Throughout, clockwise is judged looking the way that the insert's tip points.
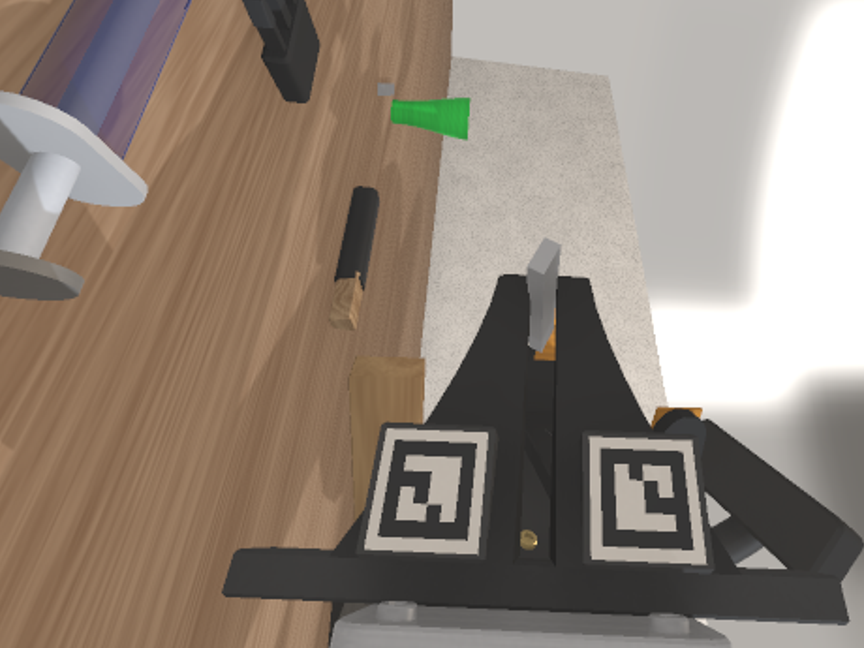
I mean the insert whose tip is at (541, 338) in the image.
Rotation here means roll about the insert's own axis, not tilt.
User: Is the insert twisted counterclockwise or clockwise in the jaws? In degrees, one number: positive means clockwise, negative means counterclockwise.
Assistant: 25

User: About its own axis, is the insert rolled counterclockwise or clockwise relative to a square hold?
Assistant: clockwise
